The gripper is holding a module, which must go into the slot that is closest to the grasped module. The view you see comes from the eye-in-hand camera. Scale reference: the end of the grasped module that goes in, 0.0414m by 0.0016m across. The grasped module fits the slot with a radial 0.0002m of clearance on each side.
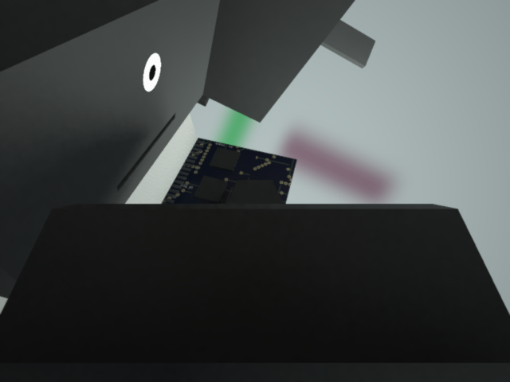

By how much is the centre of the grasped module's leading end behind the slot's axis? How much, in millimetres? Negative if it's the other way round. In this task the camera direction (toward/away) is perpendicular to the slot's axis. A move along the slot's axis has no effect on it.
3.0
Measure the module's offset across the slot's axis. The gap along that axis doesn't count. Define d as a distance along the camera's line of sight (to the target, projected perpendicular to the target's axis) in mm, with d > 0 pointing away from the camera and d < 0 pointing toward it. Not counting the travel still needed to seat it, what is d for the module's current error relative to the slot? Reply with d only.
3.0
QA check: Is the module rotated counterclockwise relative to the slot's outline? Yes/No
Yes
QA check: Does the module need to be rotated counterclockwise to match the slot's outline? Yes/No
No
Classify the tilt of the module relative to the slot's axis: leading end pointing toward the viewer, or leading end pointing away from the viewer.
Away
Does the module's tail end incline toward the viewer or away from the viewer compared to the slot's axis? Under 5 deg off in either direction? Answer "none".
Toward
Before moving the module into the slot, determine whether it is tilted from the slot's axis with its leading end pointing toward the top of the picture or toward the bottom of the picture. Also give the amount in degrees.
6.1 deg down
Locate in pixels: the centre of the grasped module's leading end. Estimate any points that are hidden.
(175, 179)
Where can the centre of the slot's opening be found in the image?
(151, 146)
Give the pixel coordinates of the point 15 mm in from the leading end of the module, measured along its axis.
(214, 188)
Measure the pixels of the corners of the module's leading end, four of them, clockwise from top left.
(197, 137), (198, 140), (148, 230), (146, 228)
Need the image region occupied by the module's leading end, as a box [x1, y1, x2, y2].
[146, 137, 198, 230]
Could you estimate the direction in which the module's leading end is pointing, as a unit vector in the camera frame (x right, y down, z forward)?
[-0.96, -0.24, 0.15]
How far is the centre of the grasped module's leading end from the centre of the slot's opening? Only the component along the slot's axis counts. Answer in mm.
11.1 mm
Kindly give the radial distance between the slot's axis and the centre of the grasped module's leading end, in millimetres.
8.5
